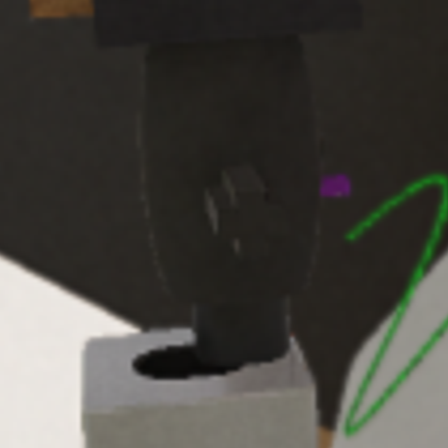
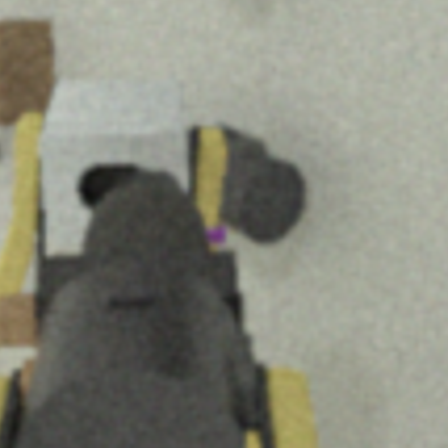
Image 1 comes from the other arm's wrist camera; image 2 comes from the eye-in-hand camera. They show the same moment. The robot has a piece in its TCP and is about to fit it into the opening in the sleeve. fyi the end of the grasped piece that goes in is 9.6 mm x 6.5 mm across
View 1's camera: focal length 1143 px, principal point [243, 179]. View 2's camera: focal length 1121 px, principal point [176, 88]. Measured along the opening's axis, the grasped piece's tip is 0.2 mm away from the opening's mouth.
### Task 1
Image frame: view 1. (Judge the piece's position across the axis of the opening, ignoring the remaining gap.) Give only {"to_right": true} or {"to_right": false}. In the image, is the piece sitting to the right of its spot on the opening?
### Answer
{"to_right": true}

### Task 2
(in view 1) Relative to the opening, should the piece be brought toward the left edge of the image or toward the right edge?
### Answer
It should be brought toward the left edge.

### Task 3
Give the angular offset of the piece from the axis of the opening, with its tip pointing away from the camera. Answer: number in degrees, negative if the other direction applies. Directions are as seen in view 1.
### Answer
0

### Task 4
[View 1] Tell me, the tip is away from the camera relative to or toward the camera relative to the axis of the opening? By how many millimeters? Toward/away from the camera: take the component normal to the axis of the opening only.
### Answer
0.6 mm away
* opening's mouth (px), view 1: [192, 360]
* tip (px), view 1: [242, 353]
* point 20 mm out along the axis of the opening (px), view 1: [178, 162]
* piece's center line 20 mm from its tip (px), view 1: [231, 156]
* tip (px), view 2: [148, 187]
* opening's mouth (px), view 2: [115, 189]
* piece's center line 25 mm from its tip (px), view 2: [143, 268]
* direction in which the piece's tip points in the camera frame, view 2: [0.00, -0.34, 0.94]
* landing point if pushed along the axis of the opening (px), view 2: [148, 187]
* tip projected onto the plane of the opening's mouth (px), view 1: [243, 354]
